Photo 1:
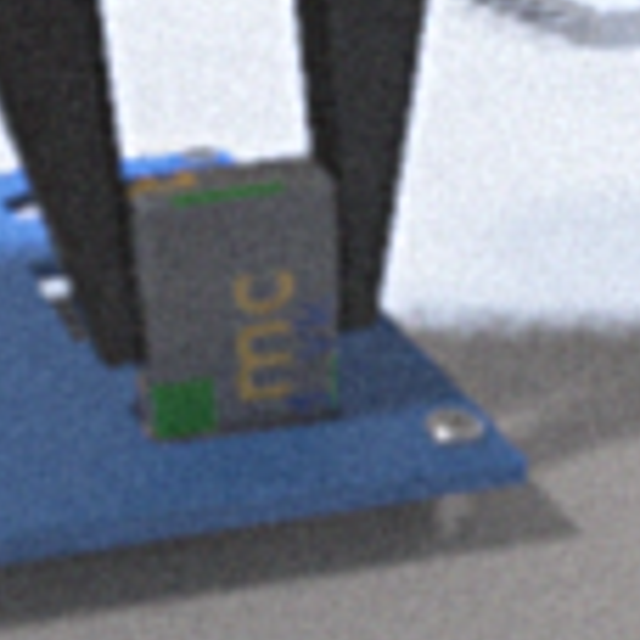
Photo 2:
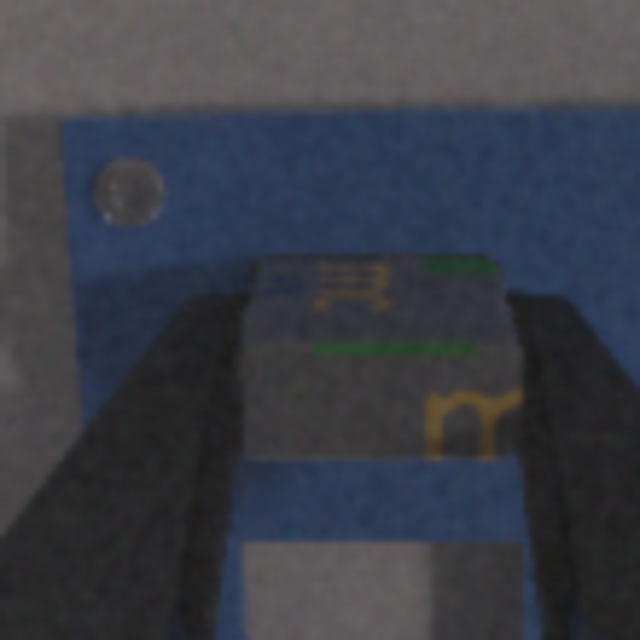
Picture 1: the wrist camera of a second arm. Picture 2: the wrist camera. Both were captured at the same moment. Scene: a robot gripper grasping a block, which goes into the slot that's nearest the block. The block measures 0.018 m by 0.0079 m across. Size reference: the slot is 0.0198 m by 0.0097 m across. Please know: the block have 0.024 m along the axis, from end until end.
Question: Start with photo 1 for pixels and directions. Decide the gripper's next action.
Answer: Swing the block's back end 3° right, pivoting on its leading end. Move the block 1 mm farther from the camera. Then guide it straight in.
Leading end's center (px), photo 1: x=236, y=409
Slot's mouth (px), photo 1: x=237, y=410
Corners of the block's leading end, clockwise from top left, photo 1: x=143, y=407, x=307, y=379, x=331, y=411, x=161, y=440
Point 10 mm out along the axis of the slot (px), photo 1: x=238, y=317
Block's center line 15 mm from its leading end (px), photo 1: x=231, y=267
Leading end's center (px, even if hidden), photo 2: x=378, y=305
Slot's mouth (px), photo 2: x=374, y=314
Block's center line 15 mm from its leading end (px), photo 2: x=378, y=362
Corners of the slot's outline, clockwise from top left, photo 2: x=244, y=255, x=502, y=252, x=503, y=373, x=250, y=375
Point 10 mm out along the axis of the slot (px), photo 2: x=366, y=351
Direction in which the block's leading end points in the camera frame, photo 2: [0.00, -0.29, 0.96]
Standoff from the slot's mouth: 1 mm
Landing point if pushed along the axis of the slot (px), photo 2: x=378, y=303
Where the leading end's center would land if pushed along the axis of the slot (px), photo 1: x=236, y=414
